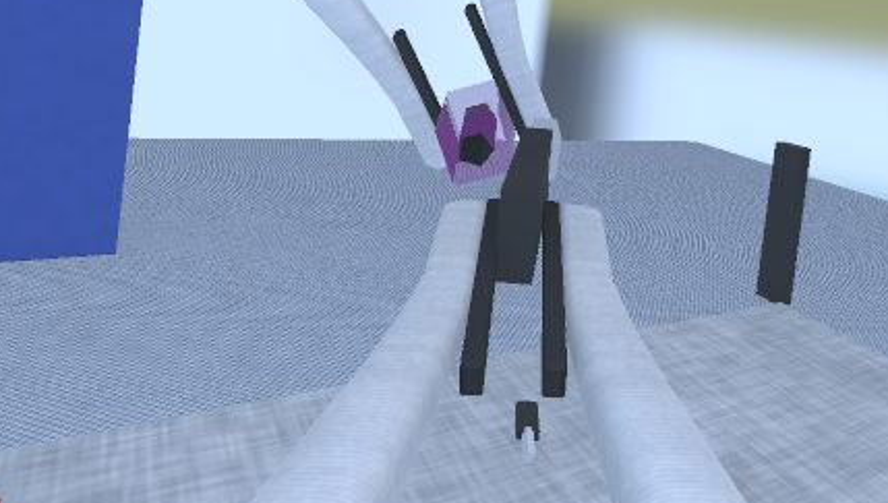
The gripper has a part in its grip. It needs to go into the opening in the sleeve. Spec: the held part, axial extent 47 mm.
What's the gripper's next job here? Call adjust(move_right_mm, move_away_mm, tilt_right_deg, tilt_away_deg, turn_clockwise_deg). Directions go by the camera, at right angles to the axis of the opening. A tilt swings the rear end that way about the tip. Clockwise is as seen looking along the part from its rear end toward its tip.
adjust(-13.8, 7.9, 7, 5, -19)
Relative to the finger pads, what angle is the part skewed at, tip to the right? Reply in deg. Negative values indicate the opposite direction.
+5.0
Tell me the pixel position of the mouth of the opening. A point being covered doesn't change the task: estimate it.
(474, 149)
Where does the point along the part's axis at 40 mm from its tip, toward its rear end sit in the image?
(521, 217)
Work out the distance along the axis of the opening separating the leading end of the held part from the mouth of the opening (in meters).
0.008 m
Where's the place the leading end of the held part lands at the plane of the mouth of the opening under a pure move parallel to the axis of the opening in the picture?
(543, 116)
